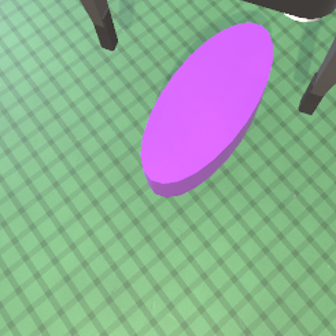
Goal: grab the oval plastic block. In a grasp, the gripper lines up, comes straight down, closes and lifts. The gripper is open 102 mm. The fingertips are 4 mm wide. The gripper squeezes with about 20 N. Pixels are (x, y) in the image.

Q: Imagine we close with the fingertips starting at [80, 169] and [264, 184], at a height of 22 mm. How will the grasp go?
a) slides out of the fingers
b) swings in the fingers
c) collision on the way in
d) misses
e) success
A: a
